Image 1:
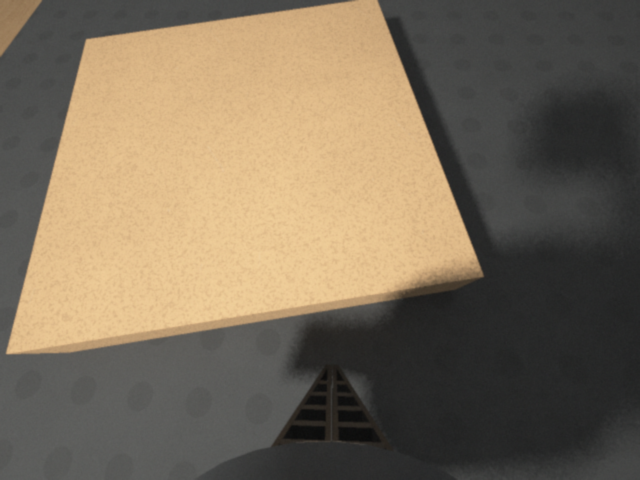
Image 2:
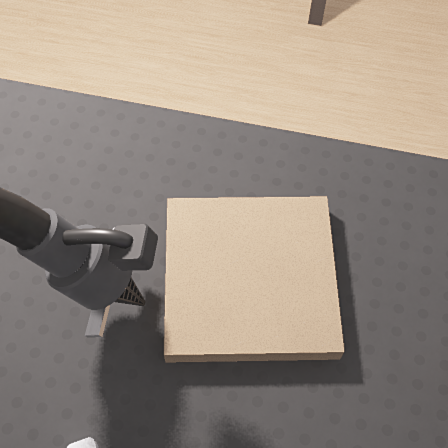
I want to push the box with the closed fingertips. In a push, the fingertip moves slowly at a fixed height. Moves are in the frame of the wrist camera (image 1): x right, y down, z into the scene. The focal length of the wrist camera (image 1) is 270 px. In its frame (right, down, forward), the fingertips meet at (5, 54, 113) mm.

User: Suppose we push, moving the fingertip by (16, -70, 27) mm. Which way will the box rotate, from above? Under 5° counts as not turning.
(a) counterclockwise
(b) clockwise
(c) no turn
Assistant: a

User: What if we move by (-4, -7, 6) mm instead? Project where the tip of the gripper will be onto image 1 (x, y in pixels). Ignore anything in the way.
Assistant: (322, 347)
